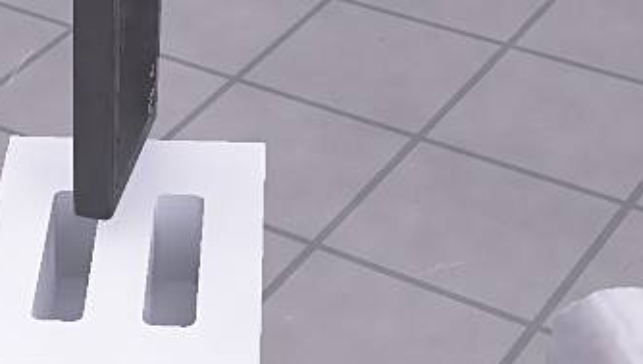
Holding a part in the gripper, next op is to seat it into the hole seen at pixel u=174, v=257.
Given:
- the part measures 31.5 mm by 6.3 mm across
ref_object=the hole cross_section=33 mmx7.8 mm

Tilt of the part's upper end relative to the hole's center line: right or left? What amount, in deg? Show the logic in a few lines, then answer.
Tip at [116, 167]
20 mm back along its center line: [118, 58]
If it were straight, that would be at [117, 58]
The difference has a component of 1.5 px right
At about 6.49 px/mm, that's 1.5 / 6.49 = 0.2 mm
Its upper end leans asin(0.2 / 20) = 1° that way, so its tip points left
So: right, 1°

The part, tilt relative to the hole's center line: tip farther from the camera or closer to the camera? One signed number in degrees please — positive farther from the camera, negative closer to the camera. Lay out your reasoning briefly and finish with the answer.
Tip at [116, 167]
20 mm back along its center line: [118, 58]
If it were straight, that would be at [117, 58]
The difference has a component of 0.1 px closer to the camera
At about 3.36 px/mm, that's 0.1 / 3.36 = 0.0 mm
Its upper end leans asin(0.0 / 20) = 0° that way
So: 0

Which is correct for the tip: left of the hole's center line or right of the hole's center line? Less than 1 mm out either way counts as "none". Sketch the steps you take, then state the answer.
Tip at [116, 167], hole at [174, 257]
Gap along the axis ≈ 1.0 mm
Pushed straight in, it lands at [116, 172]
Its miss has a component of 59.9 px left
Scale that way ≈ 6.33 px/mm
Offset = 59.9 / 6.33 = 9.5 mm
So: left

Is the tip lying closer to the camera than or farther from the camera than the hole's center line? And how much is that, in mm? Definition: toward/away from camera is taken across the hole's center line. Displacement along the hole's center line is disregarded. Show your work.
Tip at [116, 167], hole at [174, 257]
Gap along the axis ≈ 1.0 mm
Pushed straight in, it lands at [116, 172]
Its miss has a component of 84.0 px farther from the camera
Scale that way ≈ 3.72 px/mm
Offset = 84.0 / 3.72 = 22.6 mm
So: farther, 22.6 mm

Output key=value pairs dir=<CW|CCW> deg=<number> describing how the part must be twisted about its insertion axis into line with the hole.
dir=CCW deg=10

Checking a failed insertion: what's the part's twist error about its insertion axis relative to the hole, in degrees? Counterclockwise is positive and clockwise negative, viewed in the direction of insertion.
-10°
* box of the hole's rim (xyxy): [141, 193, 204, 327]
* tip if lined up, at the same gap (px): [174, 251]
